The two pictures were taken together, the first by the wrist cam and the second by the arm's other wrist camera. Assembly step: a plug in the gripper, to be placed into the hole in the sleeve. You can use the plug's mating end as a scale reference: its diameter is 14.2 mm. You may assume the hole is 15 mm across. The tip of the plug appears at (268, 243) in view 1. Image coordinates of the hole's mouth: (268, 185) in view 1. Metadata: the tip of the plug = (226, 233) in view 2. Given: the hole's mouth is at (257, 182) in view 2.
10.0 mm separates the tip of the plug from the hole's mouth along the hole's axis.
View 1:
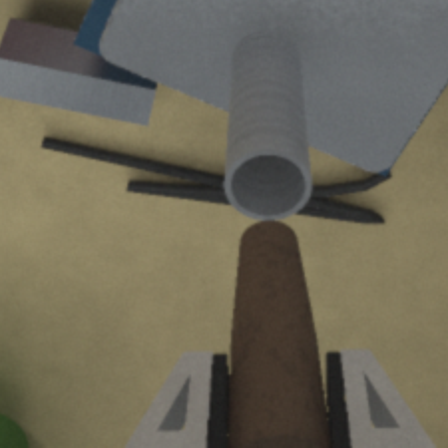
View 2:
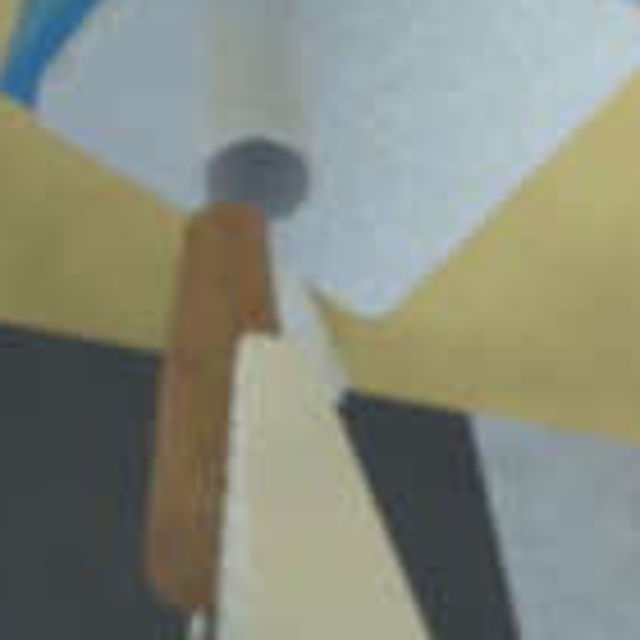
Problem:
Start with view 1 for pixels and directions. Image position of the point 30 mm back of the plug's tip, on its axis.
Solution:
(276, 404)

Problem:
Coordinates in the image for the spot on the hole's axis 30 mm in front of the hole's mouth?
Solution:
(270, 321)

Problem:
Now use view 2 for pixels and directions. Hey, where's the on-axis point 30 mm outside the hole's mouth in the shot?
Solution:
(263, 377)

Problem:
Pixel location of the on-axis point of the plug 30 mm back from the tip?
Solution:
(224, 465)

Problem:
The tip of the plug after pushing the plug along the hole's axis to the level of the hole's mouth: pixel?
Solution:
(226, 177)

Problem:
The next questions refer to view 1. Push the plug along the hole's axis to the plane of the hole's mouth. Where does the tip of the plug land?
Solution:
(268, 203)

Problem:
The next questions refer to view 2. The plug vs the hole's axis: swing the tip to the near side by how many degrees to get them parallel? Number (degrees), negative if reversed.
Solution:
-1.6

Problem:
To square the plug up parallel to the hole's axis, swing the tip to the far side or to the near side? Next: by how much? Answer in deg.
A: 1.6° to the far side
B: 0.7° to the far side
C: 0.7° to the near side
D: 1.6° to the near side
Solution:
A
